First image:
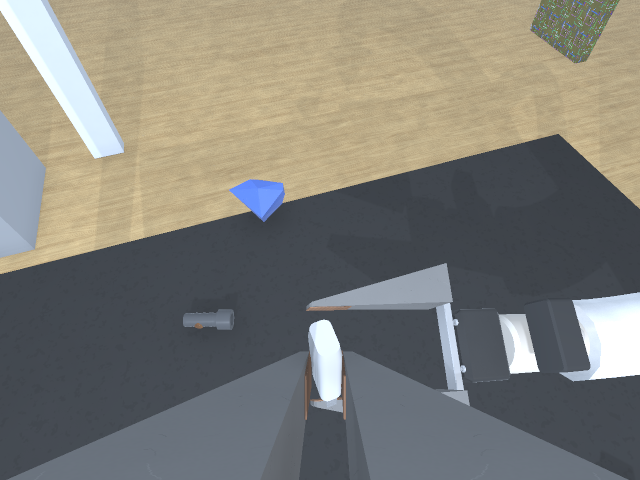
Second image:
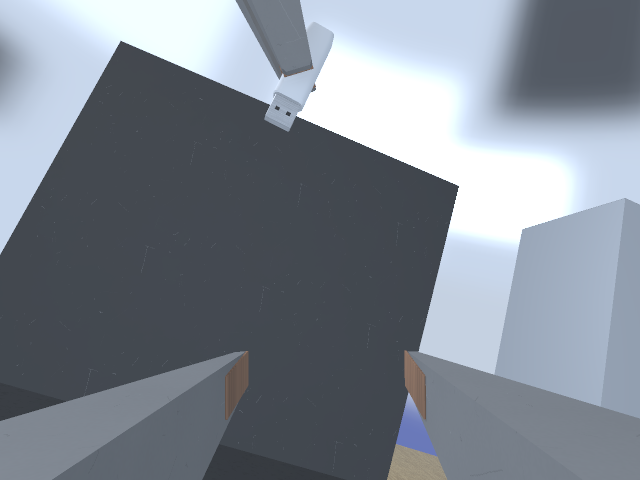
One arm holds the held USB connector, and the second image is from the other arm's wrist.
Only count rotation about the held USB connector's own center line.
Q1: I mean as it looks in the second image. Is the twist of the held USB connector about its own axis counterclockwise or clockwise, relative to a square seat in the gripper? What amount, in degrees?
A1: 21° clockwise

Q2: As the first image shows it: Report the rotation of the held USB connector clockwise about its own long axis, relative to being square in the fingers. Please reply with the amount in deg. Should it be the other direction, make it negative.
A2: -21

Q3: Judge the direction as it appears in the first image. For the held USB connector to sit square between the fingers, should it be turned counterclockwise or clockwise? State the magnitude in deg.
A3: 21° clockwise

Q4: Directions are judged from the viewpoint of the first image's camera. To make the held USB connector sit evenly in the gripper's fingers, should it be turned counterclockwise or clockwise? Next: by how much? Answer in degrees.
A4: 21° clockwise
